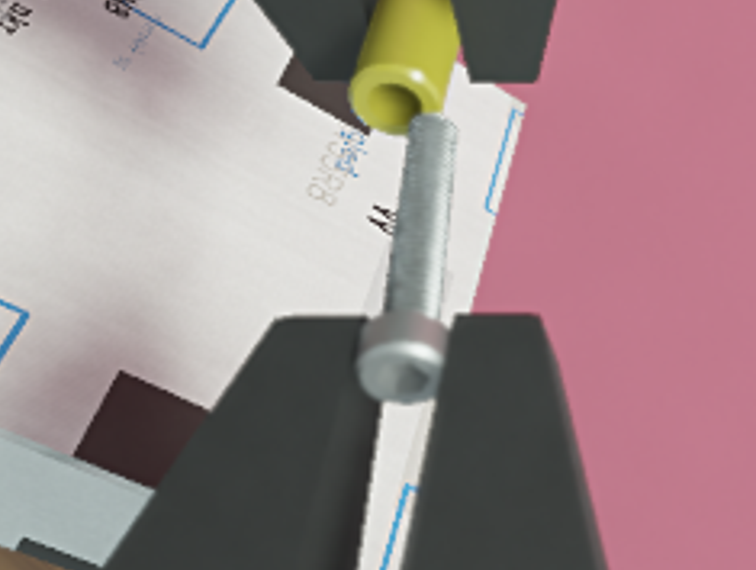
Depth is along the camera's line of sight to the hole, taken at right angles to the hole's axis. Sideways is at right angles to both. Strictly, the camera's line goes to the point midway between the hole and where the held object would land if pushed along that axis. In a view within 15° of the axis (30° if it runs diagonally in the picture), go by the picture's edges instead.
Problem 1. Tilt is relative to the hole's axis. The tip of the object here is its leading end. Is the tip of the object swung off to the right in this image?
No.
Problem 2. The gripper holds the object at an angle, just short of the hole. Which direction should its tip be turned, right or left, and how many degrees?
Right, 4 degrees
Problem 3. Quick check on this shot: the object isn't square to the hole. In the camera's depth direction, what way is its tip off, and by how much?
Away from the camera, 2°
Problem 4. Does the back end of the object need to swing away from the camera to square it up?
Yes
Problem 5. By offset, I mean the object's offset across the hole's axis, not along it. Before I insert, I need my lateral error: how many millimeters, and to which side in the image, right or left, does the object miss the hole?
3.3 mm, right
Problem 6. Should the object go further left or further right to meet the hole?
left
